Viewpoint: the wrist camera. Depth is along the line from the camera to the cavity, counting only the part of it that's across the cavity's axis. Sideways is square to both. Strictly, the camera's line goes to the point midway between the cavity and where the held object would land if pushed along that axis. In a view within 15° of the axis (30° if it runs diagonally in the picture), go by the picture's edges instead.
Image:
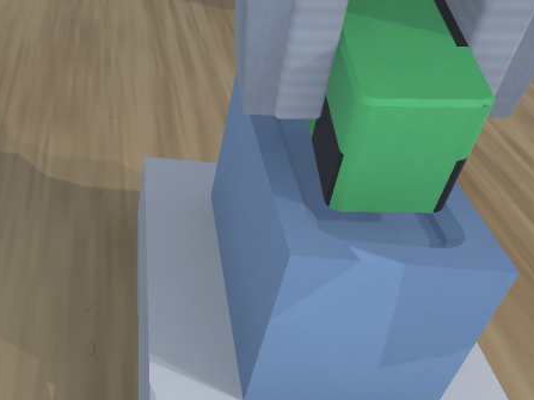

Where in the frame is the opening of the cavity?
(350,151)
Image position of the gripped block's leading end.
(357,117)
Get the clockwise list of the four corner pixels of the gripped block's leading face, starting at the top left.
(293,44), (379,44), (440,213), (329,211)
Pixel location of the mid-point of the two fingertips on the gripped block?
(364,75)
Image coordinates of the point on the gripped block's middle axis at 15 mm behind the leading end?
(381,37)
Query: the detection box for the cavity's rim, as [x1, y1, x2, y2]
[272, 85, 458, 241]
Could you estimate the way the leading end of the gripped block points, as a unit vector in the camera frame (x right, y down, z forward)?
[0.00, 0.62, 0.78]
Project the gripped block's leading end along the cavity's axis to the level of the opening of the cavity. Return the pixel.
(348,144)
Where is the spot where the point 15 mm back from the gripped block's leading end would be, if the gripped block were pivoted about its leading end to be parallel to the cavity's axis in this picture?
(388,29)
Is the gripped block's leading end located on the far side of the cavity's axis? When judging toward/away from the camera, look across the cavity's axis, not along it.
yes
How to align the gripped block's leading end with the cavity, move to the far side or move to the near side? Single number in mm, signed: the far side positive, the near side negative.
-2.5
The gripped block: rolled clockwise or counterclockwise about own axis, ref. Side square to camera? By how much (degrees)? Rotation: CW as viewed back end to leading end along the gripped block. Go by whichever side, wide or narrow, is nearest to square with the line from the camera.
20 degrees counterclockwise
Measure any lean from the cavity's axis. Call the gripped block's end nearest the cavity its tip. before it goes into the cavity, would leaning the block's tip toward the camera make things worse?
no
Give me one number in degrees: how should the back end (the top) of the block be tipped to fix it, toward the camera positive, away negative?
-12°
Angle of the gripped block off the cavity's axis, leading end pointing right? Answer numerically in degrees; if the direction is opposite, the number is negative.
2
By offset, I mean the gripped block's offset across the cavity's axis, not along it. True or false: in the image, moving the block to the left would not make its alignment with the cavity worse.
False
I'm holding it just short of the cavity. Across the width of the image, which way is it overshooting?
To the left.
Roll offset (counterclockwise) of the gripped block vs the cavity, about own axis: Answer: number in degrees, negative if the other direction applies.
-1
